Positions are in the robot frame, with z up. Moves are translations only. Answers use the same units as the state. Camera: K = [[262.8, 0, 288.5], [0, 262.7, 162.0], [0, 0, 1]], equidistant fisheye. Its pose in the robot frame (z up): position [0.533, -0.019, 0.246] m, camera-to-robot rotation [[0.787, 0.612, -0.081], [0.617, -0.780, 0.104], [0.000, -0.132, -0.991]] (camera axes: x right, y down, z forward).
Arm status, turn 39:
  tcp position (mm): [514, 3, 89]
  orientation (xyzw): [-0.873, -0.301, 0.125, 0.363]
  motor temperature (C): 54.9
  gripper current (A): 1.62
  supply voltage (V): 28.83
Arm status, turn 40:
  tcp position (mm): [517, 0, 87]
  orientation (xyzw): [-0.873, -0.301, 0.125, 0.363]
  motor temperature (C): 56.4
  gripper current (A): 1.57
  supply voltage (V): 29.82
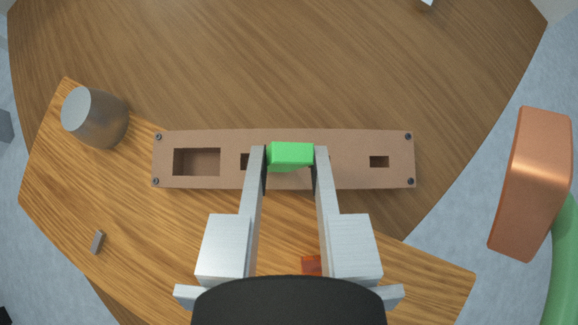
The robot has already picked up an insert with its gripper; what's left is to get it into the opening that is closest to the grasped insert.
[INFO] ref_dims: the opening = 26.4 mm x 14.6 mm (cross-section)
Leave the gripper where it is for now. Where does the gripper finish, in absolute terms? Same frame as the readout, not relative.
[517, 0, 87]
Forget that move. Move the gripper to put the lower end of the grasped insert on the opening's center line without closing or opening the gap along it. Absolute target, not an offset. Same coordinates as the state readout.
[504, -7, 87]
